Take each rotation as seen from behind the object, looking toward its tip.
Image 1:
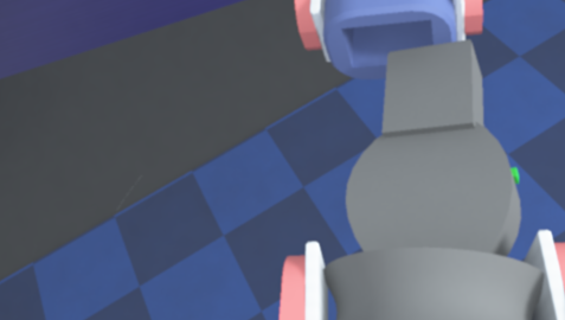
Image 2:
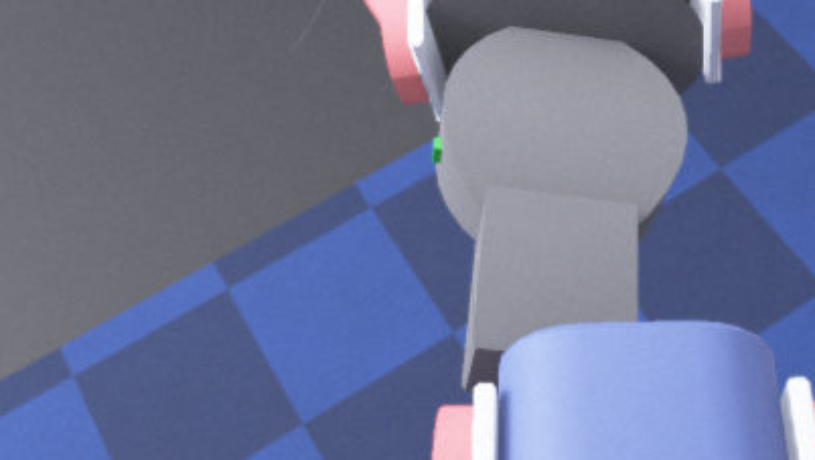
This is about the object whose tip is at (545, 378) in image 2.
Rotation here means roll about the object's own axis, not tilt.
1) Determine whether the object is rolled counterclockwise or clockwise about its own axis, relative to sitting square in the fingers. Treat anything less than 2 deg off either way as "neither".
Counterclockwise
